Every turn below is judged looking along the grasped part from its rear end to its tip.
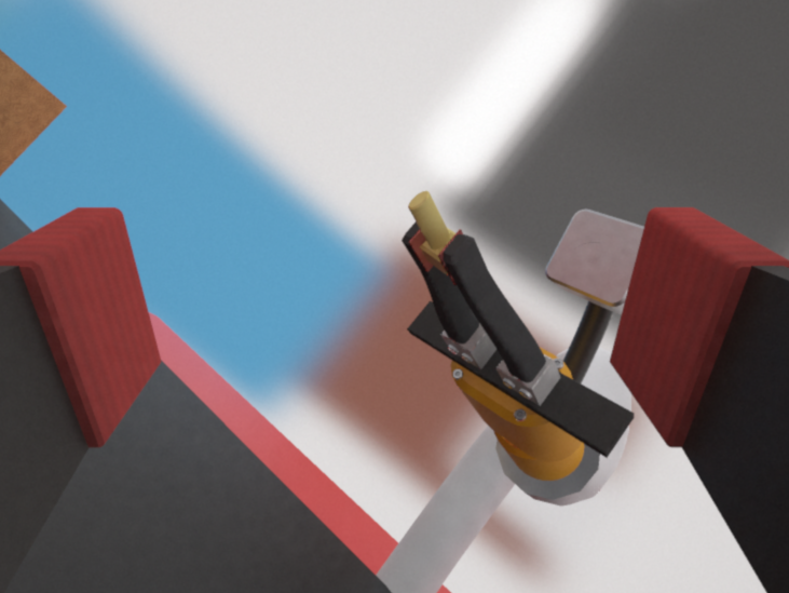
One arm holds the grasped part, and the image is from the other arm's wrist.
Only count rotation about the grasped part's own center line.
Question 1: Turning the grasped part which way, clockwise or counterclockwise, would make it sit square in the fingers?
clockwise
